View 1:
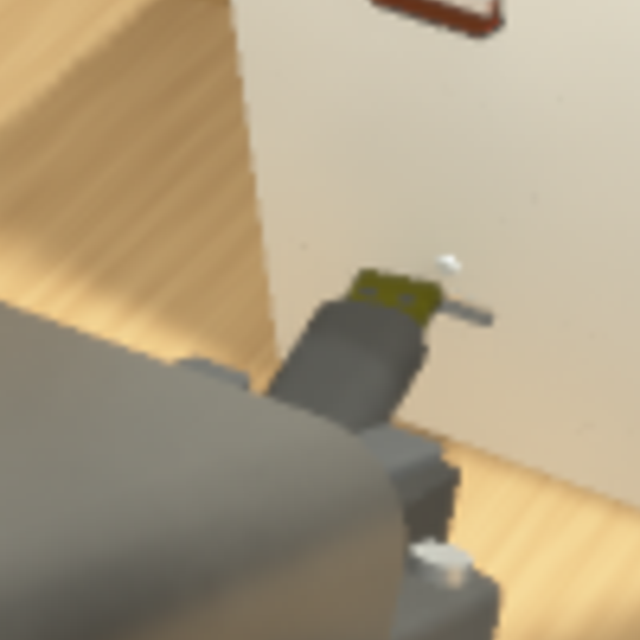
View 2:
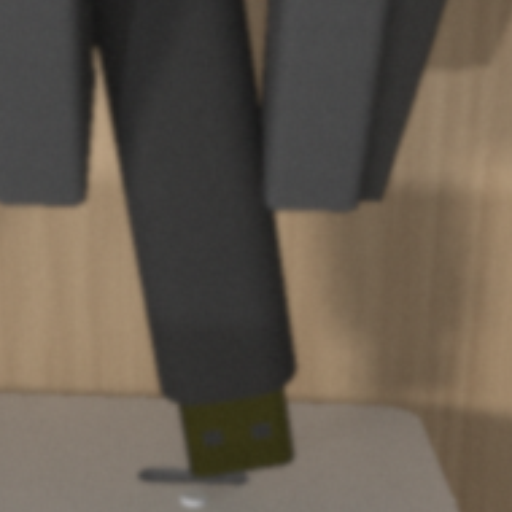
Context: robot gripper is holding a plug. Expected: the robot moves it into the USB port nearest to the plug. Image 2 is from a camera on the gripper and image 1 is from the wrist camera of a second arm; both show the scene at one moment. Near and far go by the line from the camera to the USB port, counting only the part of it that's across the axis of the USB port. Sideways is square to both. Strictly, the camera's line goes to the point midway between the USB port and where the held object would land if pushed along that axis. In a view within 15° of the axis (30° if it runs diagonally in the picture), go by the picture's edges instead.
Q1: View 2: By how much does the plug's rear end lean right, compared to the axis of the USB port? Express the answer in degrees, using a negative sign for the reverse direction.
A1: -12
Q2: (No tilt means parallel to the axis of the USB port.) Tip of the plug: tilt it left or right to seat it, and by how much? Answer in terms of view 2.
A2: Left by 12°
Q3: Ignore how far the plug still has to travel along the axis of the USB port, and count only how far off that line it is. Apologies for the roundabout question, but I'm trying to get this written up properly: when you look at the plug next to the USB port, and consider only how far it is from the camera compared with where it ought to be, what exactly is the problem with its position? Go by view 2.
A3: It's too close to the camera
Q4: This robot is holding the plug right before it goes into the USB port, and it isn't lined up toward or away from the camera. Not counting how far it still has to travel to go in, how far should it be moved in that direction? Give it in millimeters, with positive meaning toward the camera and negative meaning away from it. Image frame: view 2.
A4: -2.0 mm
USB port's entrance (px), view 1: (451,303)
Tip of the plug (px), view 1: (402,284)
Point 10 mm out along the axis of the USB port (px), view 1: (389,368)
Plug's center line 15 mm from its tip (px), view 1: (337,390)
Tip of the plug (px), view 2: (242,467)
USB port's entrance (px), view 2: (193,476)
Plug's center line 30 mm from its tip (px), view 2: (179,76)
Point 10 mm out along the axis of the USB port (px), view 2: (198,357)
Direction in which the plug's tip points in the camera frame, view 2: [0.17, 0.90, 0.40]
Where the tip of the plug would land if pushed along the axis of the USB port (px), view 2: (241,489)
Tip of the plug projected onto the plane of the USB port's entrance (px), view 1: (414,271)
